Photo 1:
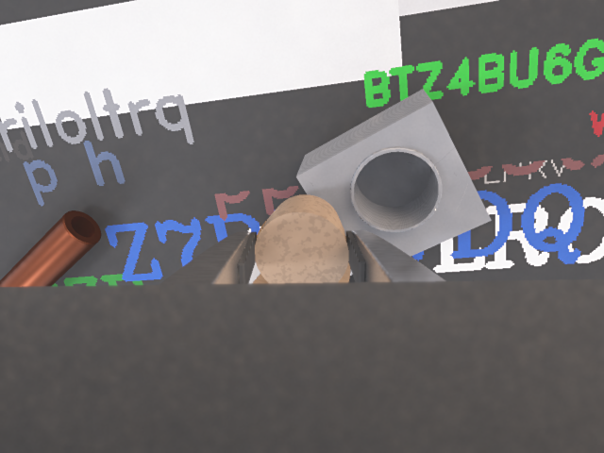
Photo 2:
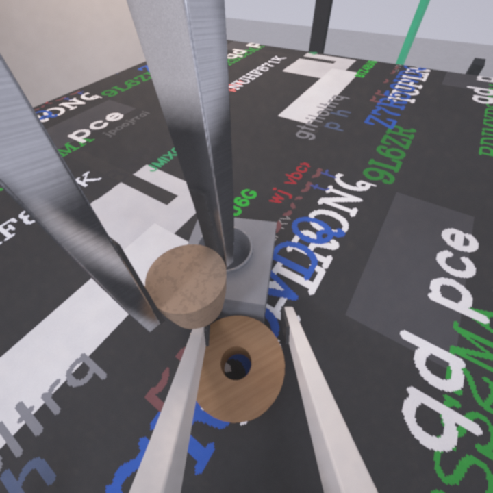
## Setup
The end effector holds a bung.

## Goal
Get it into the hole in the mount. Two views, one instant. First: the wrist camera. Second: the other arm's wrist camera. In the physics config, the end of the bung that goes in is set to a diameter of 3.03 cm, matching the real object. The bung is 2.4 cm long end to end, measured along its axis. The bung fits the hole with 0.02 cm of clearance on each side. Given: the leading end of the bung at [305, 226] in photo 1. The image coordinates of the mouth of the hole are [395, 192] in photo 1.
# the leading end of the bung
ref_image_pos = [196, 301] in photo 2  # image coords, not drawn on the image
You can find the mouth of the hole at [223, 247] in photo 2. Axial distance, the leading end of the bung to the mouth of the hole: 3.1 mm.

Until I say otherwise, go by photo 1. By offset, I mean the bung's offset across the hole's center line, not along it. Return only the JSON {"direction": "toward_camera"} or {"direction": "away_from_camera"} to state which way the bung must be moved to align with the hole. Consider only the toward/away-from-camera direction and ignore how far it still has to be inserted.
{"direction": "toward_camera"}
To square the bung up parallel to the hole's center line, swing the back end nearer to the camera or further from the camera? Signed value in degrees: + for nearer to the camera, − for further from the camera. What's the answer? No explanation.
0
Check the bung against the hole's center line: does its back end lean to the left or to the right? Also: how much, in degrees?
Right, 3°
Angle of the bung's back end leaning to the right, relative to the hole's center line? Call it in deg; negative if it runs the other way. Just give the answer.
3
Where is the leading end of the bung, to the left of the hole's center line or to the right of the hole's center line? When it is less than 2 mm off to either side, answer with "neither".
Left
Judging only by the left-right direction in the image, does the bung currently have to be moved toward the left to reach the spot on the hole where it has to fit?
No
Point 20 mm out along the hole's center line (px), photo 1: [399, 213]
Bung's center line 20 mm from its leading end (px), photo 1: [302, 250]
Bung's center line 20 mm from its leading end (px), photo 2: [188, 280]
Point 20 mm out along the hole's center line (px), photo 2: [219, 223]
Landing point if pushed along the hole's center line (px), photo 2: [197, 304]
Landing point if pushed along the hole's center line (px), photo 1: [306, 223]
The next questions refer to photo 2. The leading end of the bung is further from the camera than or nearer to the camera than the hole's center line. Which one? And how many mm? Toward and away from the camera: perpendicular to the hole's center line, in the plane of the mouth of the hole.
Nearer, 28.6 mm
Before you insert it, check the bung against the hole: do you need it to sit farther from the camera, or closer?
Farther
